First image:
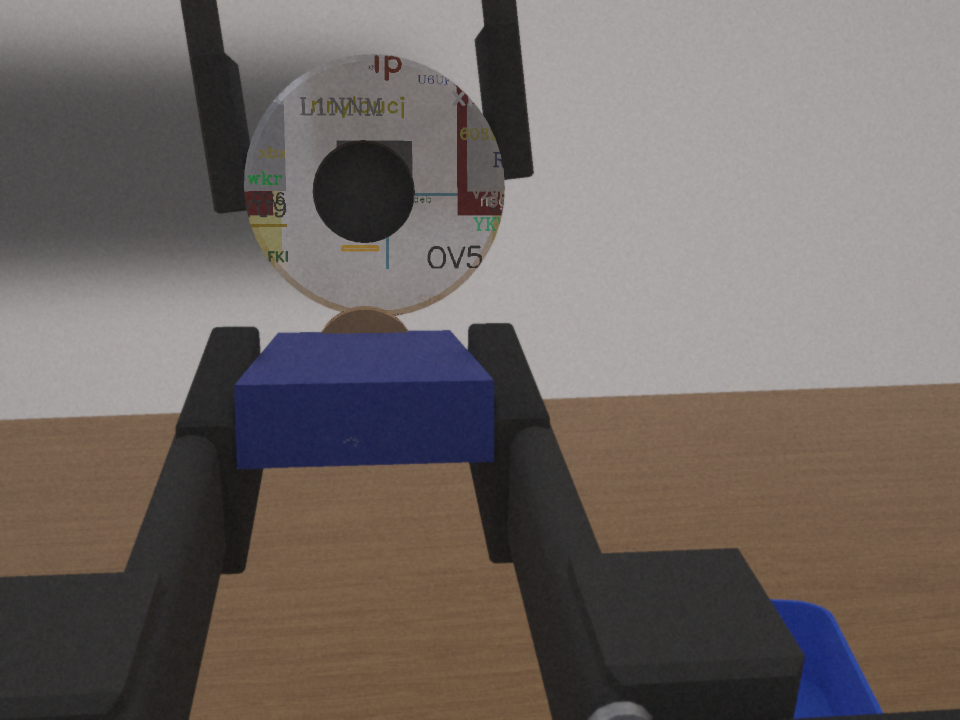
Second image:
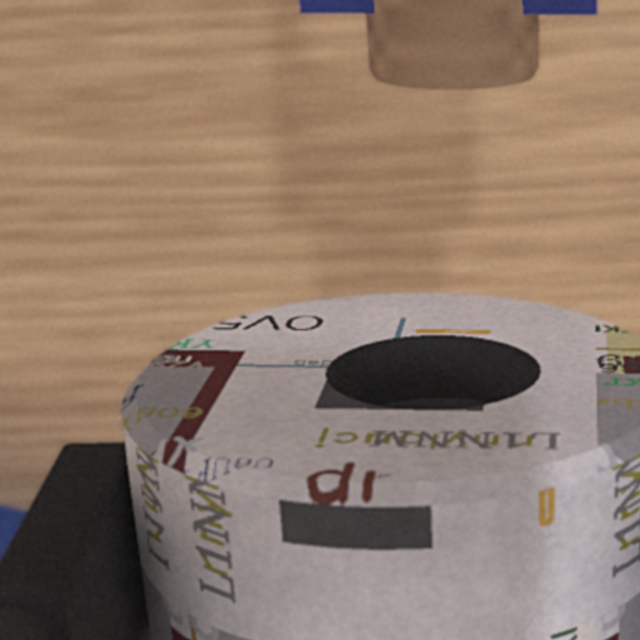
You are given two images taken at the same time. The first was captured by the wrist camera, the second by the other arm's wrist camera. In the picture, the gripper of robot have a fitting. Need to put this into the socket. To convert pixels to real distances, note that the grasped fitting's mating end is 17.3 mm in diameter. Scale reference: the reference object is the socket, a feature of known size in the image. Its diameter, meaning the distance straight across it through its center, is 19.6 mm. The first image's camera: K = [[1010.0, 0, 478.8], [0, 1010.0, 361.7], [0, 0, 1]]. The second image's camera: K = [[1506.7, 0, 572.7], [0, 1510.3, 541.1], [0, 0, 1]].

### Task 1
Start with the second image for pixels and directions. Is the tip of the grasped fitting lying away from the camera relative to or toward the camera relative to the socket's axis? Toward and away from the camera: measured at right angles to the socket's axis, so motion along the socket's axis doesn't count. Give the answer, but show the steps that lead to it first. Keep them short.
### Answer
Tip at x=454, y=74, socket at x=433, y=370
Gap along the axis ≈ 21.1 mm
Pushed straight in, it lands at x=458, y=276
Its miss has a component of 92.7 px away from the camera
Scale that way ≈ 3.22 px/mm
Offset = 92.7 / 3.22 = 28.8 mm
Answer: Away
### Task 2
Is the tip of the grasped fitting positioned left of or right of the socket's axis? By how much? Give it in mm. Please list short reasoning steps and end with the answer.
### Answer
Tip at x=454, y=74, socket at x=433, y=370
Gap along the axis ≈ 21.1 mm
Pushed straight in, it lands at x=458, y=276
Its miss has a component of 27.3 px right
Scale that way ≈ 10.05 px/mm
Offset = 27.3 / 10.05 = 2.7 mm
Answer: 2.7 mm right
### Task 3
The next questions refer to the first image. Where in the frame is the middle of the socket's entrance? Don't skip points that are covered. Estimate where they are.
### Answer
x=364, y=191
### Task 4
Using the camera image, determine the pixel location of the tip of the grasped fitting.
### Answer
x=365, y=354
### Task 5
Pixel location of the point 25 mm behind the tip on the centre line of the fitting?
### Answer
x=365, y=374
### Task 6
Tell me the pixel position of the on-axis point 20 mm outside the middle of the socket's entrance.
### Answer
x=363, y=187
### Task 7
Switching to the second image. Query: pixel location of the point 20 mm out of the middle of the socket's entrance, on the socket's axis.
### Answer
x=427, y=148
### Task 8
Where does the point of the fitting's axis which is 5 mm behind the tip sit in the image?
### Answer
x=452, y=23
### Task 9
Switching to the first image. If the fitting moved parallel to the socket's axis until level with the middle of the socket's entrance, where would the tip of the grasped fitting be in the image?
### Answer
x=366, y=341
